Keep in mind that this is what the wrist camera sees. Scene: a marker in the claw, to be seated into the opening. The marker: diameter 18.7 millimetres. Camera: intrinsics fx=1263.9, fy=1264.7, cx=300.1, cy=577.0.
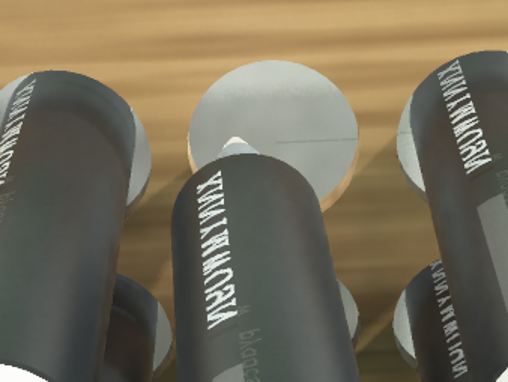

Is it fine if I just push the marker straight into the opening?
No. Swing the marker's back end 4° left, pivoting on its leading end. Shift the marker 5 mm right. Then slide it straight in.
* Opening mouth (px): (273, 147)
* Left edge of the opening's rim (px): (187, 147)
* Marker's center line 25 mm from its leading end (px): (247, 229)
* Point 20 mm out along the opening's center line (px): (276, 214)
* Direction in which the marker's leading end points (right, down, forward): [-0.10, -0.67, 0.73]
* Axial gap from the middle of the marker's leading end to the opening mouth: 2 mm
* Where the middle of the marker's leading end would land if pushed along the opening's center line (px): (235, 137)
